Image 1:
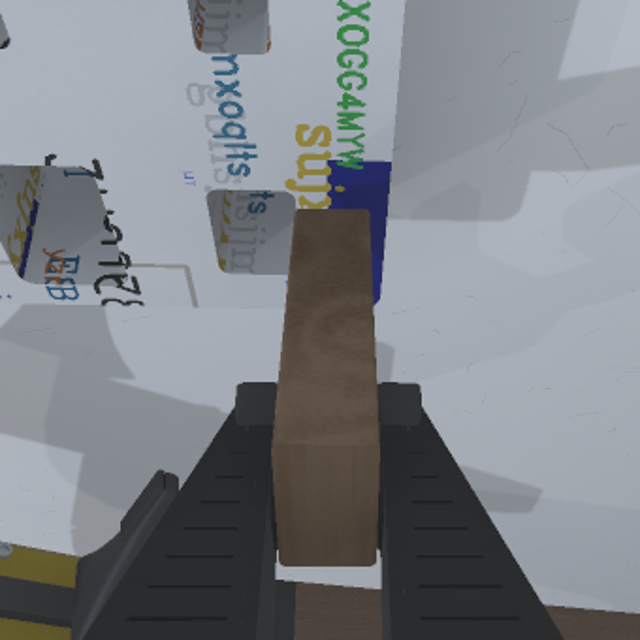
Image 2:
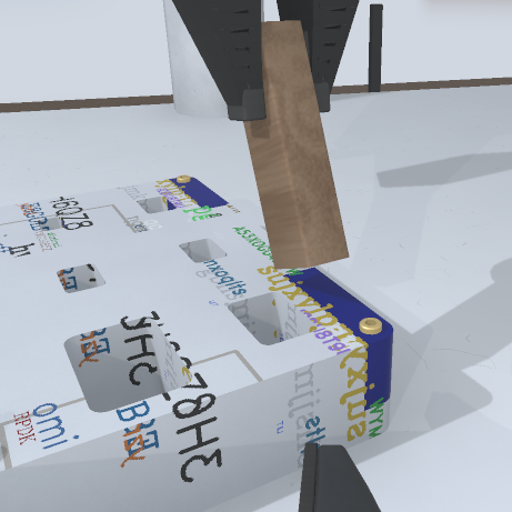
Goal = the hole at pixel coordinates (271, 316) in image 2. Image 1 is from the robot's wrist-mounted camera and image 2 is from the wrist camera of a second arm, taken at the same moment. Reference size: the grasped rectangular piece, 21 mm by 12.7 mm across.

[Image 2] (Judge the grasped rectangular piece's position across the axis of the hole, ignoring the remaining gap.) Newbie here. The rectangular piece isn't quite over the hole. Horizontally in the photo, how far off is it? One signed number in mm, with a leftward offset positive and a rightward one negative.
-10.8 mm

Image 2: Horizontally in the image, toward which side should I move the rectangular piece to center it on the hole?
The left.

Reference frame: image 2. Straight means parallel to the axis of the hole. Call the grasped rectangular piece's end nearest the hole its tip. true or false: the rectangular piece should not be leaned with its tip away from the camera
false

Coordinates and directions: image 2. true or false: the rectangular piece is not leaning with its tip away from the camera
true

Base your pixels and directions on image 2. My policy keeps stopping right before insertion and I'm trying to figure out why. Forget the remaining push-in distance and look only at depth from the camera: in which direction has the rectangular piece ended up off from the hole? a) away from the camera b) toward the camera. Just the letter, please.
a

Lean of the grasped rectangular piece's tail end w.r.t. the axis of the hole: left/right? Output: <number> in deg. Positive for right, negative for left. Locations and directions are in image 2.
-10

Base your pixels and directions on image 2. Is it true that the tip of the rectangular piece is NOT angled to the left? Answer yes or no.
yes

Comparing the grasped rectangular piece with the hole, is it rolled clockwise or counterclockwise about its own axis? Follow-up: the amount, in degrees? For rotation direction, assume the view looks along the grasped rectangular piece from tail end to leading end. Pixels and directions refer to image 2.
1° counterclockwise
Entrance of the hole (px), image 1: (255, 235)
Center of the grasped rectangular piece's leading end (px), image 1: (332, 264)
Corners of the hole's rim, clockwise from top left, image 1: (204, 189), (295, 191), (299, 275), (219, 273)
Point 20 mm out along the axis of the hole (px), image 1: (248, 326)
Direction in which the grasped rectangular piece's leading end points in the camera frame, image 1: [0.00, -0.64, 0.76]
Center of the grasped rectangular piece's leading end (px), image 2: (310, 263)
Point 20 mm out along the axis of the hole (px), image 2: (267, 245)
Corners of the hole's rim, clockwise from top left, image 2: (224, 304), (277, 290), (320, 329), (263, 347)
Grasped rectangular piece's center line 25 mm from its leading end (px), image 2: (291, 171)
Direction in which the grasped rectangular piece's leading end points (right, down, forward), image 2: [0.20, 0.98, 0.06]
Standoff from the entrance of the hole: 9.7 mm
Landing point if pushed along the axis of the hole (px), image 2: (311, 295)
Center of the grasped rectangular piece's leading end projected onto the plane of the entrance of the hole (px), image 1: (333, 220)
